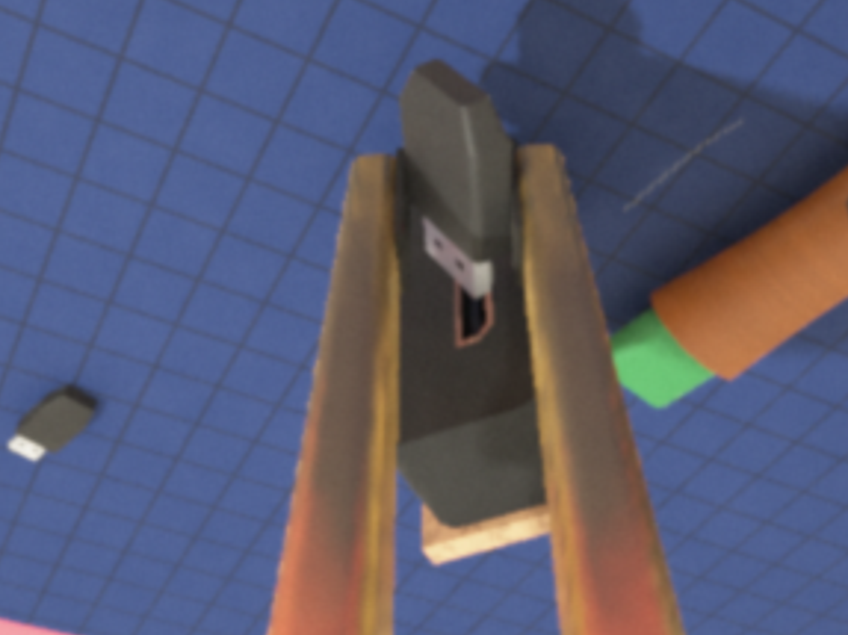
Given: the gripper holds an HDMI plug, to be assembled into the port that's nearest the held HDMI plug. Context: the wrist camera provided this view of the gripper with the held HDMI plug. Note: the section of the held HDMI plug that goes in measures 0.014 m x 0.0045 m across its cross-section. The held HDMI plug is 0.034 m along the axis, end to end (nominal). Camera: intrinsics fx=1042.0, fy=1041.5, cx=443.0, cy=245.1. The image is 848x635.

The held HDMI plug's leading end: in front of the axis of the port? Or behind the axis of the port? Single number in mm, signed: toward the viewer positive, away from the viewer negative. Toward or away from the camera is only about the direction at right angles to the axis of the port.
+2.1
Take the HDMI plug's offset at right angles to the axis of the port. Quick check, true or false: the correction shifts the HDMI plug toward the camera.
False
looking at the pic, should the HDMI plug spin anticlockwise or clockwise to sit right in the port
clockwise
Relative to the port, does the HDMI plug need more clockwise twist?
Yes.
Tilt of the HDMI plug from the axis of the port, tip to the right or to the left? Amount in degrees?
Left, 20 deg
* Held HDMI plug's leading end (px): (462, 269)
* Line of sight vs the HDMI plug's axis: 48 deg
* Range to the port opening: 17.2 cm
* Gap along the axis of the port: 9.5 mm
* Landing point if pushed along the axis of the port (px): (486, 308)
